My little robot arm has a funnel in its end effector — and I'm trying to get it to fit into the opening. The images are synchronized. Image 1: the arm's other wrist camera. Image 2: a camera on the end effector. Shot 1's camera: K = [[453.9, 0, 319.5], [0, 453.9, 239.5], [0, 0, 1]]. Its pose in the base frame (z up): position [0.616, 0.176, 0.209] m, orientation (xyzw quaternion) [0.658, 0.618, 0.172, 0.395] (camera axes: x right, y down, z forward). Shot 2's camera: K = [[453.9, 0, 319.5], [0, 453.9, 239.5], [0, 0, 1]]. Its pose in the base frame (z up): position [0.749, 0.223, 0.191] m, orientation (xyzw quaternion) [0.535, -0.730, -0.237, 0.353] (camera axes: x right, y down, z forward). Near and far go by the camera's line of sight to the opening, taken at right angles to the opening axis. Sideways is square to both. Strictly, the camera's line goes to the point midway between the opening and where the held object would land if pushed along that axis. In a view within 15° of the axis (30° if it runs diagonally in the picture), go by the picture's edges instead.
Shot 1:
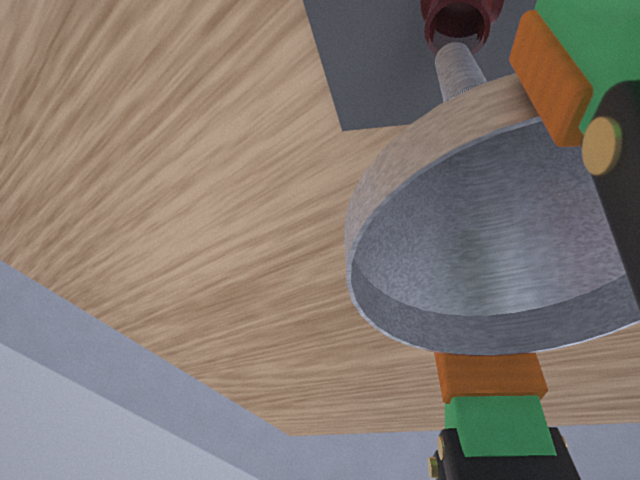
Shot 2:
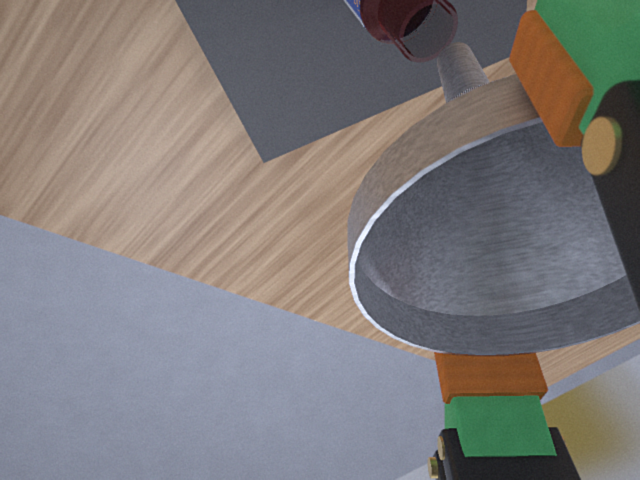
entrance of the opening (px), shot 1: (456, 30)
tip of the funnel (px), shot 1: (452, 59)
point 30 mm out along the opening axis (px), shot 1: (447, 82)
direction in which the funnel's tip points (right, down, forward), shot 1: [0.00, -0.75, 0.66]
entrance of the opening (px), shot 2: (428, 32)
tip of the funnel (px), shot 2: (454, 58)
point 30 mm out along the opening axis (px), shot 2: (477, 82)
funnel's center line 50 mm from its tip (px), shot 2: (502, 181)
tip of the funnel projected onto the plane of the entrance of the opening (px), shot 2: (428, 31)
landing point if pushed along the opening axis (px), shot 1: (456, 31)
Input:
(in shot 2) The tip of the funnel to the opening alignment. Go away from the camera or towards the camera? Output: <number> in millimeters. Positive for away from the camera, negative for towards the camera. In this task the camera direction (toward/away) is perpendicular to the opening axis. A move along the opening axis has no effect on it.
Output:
0.2
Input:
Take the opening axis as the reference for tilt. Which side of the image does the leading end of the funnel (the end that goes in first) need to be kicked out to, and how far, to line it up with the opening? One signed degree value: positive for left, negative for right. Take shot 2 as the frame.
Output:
10°
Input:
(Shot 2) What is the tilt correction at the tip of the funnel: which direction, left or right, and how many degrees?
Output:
Left, 10°
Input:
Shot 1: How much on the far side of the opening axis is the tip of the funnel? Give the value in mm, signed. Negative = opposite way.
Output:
0.1
